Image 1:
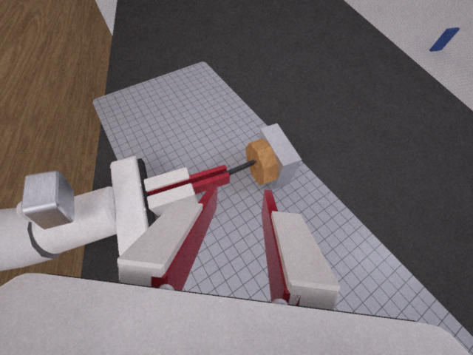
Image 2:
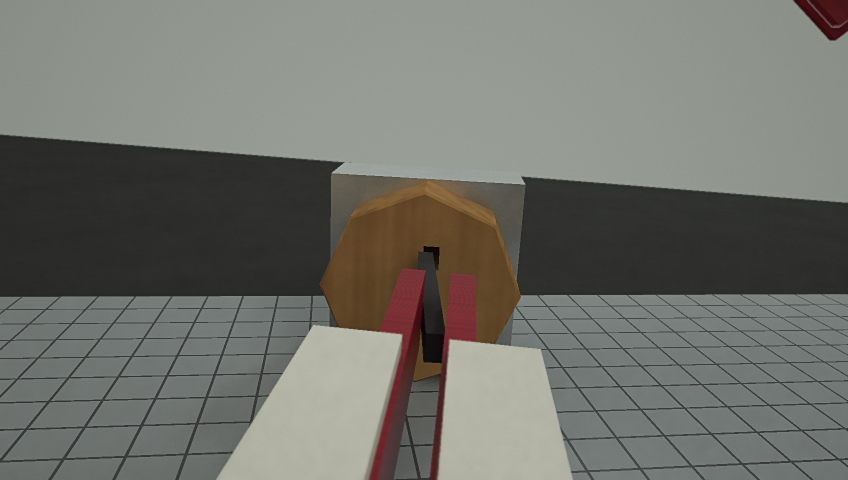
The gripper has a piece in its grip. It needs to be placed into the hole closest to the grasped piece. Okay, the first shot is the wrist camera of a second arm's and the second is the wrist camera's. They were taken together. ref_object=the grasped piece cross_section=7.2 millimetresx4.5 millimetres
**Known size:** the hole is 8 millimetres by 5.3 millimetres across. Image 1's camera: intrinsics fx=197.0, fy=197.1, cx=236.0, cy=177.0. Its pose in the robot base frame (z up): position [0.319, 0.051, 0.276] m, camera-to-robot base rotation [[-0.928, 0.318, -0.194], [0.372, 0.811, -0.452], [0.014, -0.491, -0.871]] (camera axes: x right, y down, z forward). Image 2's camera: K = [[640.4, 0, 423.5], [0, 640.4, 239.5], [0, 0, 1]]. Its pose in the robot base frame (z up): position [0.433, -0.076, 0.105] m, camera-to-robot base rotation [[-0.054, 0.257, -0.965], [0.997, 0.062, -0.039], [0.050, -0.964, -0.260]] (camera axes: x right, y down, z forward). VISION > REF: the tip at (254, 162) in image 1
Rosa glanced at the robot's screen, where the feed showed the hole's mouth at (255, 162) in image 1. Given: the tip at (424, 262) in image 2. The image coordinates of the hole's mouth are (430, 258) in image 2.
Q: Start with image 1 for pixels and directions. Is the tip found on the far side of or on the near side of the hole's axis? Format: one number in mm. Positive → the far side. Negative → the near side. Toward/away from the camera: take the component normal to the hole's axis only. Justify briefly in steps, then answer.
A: Image 1: tip at (254, 162), hole at (255, 162)
Image 2: tip at (424, 262), hole at (430, 258)
Let g be the gap along the axis, d the offset away from image 1's camera, and s the offset downward in image 1
s ≈ -1.1 mm
In image 1 it looks 2.4 mm out along the axis: 0.95 g + 0.31 d = 2.4
In image 2 it looks 1.7 mm out along the axis: 0.29 g + 0.87 d + 0.4 s = 1.7
Solving: g = 1.9 mm, d = 1.8 mm
Answer: 1.8
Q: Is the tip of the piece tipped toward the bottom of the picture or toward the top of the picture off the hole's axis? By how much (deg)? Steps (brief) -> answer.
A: Tip at (254, 162)
30 mm back along its center line: (235, 170)
If it were straight, that would be at (234, 168)
The difference has a component of 1.8 px toward the bottom of the picture
At about 0.72 px/mm, that's 1.8 / 0.72 = 2.5 mm
Its rear end leans asin(2.5 / 30) = 5° that way, so its tip points toward the top of the picture
Answer: Up, 5°
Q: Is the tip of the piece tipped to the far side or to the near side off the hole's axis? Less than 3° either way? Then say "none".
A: none
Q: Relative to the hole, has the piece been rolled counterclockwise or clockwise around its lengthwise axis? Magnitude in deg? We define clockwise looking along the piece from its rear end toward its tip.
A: Clockwise, 2°
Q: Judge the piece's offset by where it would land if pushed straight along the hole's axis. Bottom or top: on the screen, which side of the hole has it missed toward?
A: top
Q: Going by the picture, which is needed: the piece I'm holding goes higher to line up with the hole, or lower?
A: lower
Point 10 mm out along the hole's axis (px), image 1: (249, 164)
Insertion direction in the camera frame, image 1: [0.93, -0.32, 0.19]
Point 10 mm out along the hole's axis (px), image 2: (429, 267)
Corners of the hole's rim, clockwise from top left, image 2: (423, 246), (439, 247), (438, 270), (422, 269)
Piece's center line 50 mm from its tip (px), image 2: (432, 325)
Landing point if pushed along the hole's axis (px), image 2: (425, 261)
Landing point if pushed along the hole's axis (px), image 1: (255, 161)
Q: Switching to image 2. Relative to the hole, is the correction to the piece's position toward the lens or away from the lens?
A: Toward the lens
